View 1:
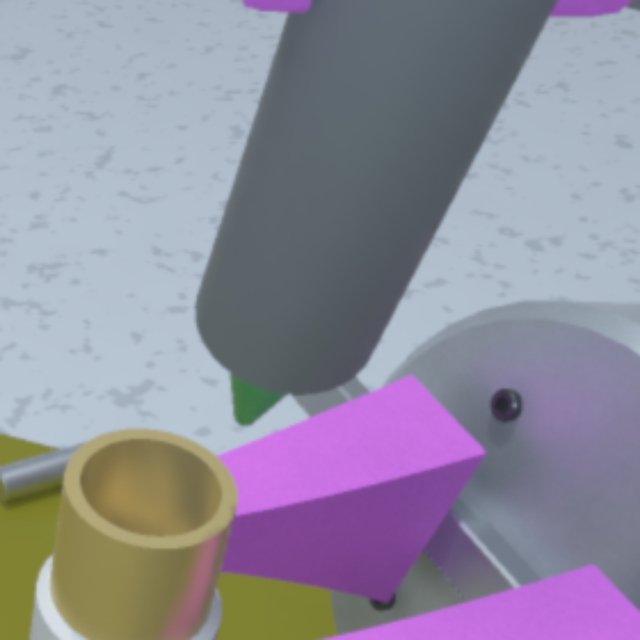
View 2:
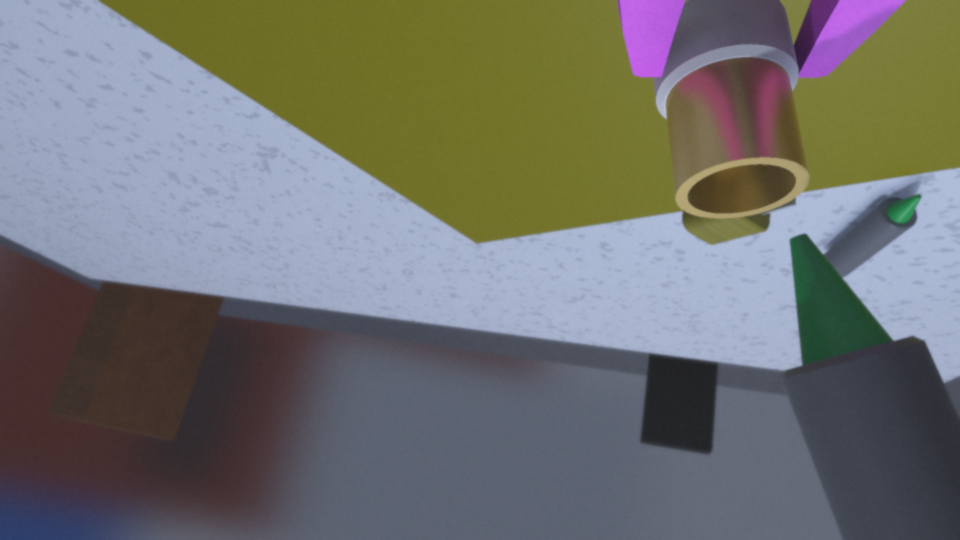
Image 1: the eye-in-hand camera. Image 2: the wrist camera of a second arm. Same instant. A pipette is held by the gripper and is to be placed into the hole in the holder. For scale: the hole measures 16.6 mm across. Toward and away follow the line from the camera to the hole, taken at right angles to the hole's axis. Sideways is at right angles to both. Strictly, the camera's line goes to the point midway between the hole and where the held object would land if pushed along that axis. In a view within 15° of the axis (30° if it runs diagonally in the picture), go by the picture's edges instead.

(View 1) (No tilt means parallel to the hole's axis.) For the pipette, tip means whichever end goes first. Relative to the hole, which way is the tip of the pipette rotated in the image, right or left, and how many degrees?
Left, 4.4 degrees

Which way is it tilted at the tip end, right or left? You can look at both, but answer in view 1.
left

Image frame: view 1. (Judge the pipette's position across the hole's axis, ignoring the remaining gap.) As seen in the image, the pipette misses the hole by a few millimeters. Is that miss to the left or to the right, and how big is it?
To the right, 8.6 mm

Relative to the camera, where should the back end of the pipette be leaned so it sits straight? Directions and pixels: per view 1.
Away from the camera
